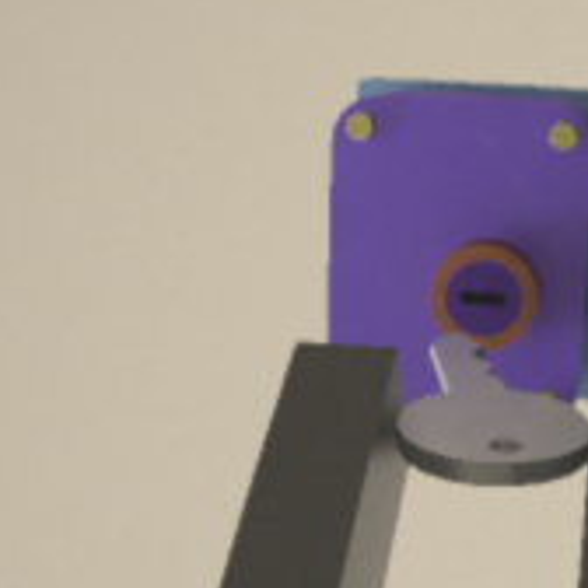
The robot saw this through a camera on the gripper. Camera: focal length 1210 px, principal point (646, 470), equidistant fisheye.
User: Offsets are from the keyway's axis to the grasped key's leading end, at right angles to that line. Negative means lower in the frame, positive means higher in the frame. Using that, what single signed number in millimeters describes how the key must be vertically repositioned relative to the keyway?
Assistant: -1.1 mm

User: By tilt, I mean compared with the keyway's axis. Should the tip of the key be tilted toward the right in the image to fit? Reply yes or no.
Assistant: yes

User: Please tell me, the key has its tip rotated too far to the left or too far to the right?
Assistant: Too far to the left.

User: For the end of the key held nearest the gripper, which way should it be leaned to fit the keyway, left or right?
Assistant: left

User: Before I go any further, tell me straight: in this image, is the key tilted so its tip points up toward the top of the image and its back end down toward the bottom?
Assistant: Yes

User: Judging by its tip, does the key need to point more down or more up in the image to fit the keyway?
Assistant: down

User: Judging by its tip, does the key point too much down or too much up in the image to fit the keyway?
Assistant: up
